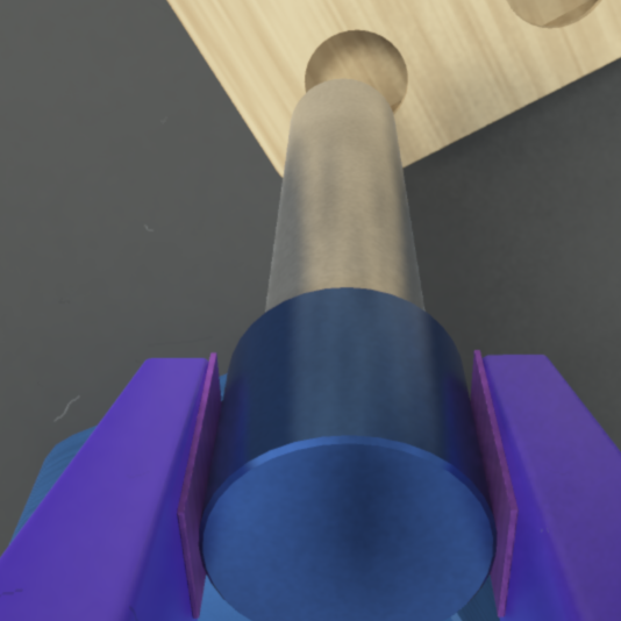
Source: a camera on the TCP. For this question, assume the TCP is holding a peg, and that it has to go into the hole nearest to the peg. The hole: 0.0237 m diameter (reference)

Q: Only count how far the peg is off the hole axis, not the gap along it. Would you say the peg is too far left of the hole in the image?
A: Yes
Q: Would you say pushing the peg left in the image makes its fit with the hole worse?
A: Yes
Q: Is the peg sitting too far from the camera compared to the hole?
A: Yes
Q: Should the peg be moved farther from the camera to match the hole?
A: No
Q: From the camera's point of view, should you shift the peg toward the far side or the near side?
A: The near side
